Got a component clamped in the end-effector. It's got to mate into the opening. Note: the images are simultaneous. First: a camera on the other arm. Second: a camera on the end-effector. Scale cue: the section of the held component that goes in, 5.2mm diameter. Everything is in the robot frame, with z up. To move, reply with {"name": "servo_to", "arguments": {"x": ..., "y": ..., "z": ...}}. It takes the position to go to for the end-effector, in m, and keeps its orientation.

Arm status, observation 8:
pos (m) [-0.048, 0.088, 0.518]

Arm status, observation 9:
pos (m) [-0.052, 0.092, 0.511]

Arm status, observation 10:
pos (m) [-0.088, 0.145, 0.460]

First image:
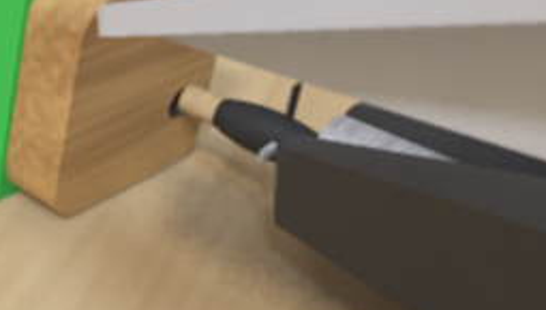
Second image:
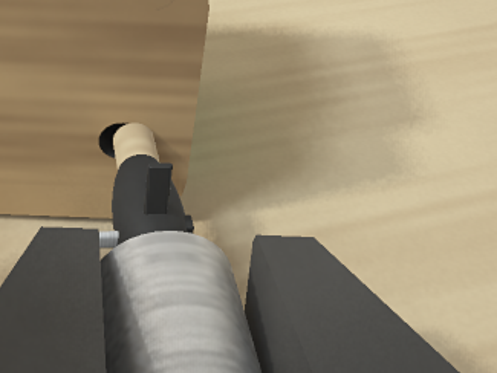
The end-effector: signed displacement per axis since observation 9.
[-0.036, 0.053, -0.051]
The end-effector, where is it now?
[-0.088, 0.145, 0.460]
